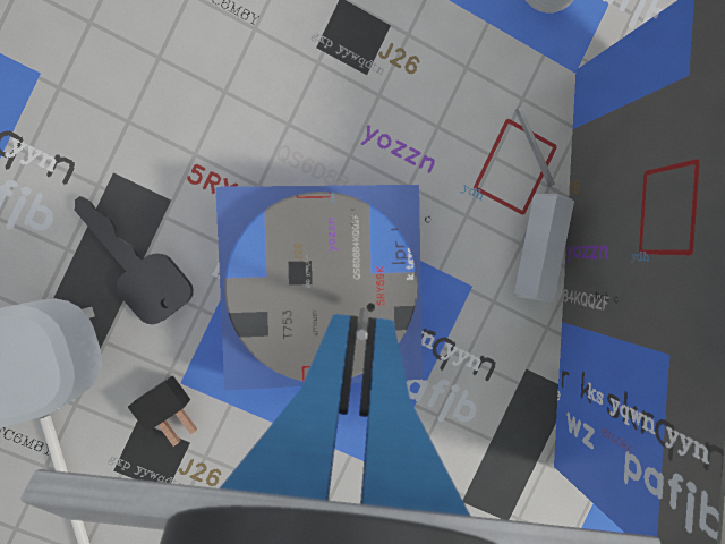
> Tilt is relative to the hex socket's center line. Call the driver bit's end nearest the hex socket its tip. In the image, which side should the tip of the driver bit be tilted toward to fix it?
Left

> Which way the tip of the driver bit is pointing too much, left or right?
It points too much to the right.

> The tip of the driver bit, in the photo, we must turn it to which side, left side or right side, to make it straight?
left

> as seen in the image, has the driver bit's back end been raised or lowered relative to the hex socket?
it's been lowered.

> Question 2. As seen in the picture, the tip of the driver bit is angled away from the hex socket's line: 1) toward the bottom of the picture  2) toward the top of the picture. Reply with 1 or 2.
2

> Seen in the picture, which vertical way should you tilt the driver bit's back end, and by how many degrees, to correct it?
Up, 2°

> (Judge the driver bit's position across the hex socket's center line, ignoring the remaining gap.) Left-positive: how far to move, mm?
-3.1 mm

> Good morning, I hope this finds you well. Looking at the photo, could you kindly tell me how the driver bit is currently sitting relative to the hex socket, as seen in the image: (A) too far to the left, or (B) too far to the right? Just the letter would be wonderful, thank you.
A
